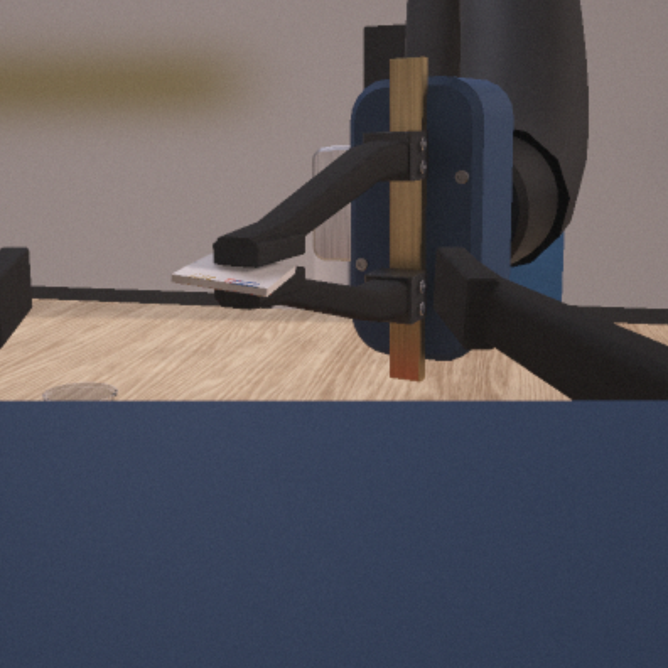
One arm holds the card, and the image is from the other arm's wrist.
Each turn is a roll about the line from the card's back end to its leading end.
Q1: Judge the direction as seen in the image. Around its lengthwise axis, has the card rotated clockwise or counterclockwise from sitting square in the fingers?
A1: Clockwise
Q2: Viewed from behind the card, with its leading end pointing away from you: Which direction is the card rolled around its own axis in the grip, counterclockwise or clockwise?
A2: Counterclockwise
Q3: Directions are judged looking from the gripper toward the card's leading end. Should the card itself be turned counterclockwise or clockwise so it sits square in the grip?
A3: Clockwise
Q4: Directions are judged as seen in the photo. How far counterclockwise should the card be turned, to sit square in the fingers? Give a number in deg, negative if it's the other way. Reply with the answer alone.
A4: 7
